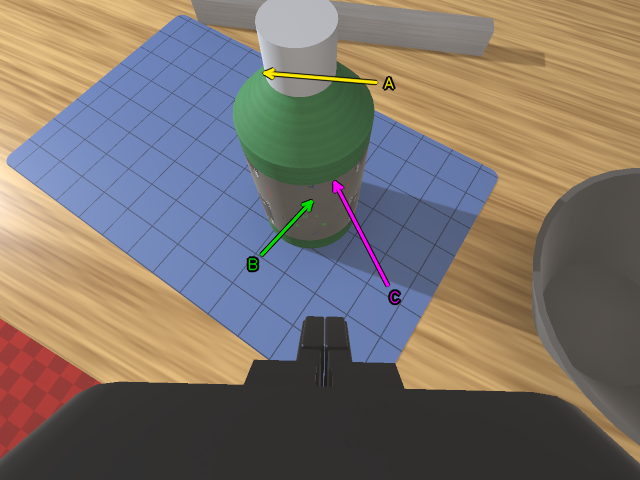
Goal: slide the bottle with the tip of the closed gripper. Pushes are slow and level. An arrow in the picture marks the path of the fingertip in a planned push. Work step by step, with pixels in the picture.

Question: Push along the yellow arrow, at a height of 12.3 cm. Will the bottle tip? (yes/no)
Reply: Center of mass: (307, 160)
Path: (375, 82) to (265, 73)
The push is 12.3 cm up, and the edge of the base is 3.2 cm past the center of mass.
Tipping takes table friction over about 0.3, and most tables have more.
Answer: yes
